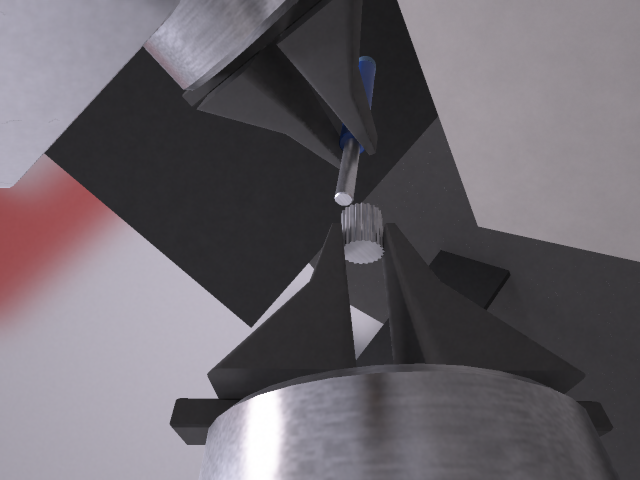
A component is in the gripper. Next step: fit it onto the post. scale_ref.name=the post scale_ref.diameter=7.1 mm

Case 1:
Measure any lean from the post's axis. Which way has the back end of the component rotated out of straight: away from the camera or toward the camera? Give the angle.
Away from the camera, 5°
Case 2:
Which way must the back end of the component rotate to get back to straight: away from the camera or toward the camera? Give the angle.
Toward the camera, 5°
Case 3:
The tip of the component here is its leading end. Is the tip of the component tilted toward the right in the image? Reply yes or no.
no
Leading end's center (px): [361, 216]
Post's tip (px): [343, 199]
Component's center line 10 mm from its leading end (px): [361, 238]
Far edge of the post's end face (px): [343, 205]
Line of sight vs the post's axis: 43°
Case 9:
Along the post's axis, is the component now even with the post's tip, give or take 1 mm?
No
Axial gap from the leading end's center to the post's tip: 7.7 mm
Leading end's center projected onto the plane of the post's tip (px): [362, 201]
